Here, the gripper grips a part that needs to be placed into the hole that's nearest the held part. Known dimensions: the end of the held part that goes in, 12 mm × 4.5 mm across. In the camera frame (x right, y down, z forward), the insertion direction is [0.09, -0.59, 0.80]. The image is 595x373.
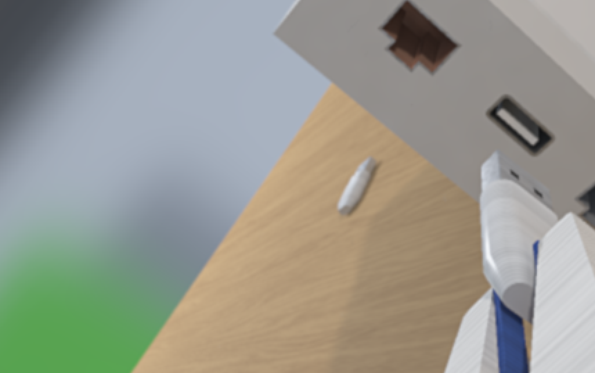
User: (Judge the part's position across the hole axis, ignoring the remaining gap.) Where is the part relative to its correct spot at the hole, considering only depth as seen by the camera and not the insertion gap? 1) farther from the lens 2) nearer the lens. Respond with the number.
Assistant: 2
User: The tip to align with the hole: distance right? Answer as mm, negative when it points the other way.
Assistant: 0
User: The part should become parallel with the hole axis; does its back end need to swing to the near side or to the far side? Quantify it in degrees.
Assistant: 4 degrees to the far side
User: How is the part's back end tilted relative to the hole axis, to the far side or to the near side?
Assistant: near side
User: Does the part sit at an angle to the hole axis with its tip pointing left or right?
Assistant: left
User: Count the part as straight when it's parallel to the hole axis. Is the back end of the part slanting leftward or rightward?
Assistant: It slants rightward.
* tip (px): (515, 178)
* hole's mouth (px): (520, 126)
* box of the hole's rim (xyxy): [488, 96, 553, 154]
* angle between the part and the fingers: 0 degrees
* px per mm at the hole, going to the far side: 4.7
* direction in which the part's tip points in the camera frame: [0.00, -0.53, 0.85]
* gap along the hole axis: 22 mm
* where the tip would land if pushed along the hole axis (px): (519, 121)
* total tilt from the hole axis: 7 degrees
